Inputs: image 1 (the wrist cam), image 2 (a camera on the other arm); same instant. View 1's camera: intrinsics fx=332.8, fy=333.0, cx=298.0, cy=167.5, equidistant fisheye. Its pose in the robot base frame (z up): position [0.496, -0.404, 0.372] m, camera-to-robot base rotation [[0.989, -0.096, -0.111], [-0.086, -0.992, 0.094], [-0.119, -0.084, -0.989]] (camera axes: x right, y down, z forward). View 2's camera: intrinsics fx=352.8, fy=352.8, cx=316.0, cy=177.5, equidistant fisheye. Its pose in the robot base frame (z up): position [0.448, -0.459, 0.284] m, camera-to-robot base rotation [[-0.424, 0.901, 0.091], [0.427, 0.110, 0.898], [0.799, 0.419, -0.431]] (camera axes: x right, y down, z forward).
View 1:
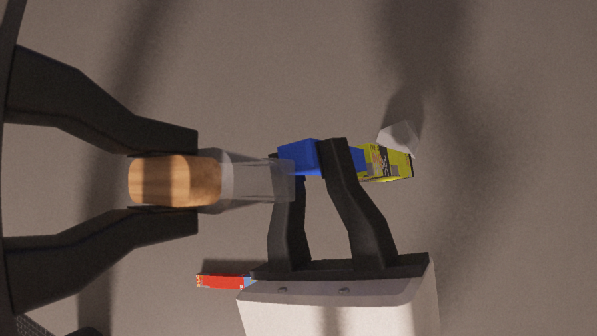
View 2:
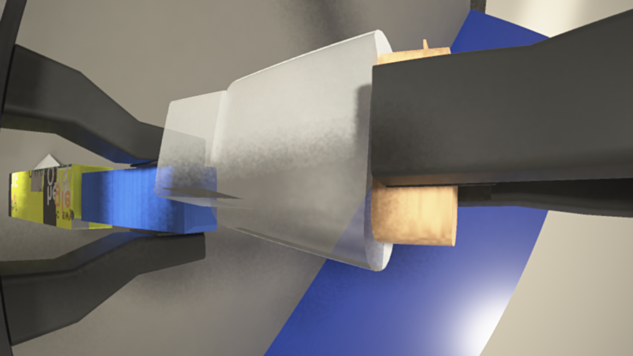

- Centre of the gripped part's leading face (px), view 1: x=273, y=180
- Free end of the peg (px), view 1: x=292, y=156
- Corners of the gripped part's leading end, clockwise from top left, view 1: x=253, y=161, x=295, y=159, x=295, y=201, x=253, y=199
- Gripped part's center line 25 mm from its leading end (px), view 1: x=238, y=180
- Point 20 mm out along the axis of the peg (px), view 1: x=265, y=153
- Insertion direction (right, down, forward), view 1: [0.55, 0.03, 0.83]
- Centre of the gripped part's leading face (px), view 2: x=186, y=155
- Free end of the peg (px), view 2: x=205, y=198
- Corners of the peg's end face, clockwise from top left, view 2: x=194, y=171, x=216, y=173, x=216, y=224, x=194, y=226
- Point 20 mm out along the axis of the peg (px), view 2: x=262, y=199
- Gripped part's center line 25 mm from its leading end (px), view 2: x=262, y=151
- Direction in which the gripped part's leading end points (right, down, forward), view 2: [-0.90, 0.00, 0.44]
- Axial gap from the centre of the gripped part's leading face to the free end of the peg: 0.18 cm
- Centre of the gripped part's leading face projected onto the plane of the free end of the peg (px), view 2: x=182, y=156
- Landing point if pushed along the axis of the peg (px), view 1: x=275, y=180
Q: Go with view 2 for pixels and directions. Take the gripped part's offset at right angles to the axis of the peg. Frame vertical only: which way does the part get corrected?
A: Toward the bottom
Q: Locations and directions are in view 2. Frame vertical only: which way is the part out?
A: Toward the top
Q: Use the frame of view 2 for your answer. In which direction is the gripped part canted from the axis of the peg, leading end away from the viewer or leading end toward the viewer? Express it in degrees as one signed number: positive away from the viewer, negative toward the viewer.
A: +0.6
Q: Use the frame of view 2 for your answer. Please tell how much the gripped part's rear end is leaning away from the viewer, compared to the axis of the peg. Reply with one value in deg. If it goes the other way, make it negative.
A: -0.6
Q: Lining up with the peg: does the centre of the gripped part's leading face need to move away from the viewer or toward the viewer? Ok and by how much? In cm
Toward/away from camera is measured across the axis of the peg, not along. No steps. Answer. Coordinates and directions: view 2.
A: 0.87 cm away
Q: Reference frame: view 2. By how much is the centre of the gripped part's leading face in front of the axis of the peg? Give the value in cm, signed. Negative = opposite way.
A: +0.87
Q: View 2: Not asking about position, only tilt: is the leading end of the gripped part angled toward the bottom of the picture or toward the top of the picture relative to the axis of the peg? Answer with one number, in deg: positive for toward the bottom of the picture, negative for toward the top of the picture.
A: -1.5
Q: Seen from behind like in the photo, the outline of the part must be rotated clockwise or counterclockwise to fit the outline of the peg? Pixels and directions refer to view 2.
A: counterclockwise
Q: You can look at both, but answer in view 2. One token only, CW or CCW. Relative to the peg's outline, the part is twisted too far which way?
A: CW
